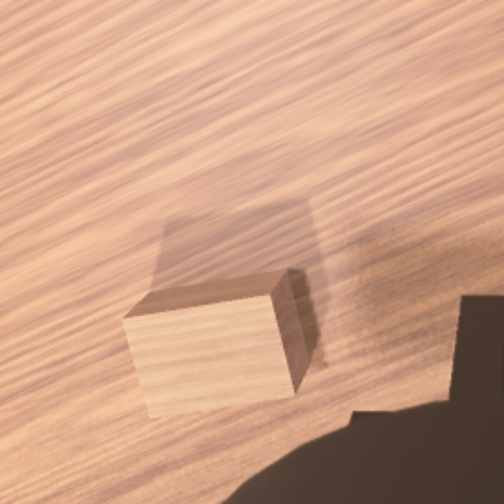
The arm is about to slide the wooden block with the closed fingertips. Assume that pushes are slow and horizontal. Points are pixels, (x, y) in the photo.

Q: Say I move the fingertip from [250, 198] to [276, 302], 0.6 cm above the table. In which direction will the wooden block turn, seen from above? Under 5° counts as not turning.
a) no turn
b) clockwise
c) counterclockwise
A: b
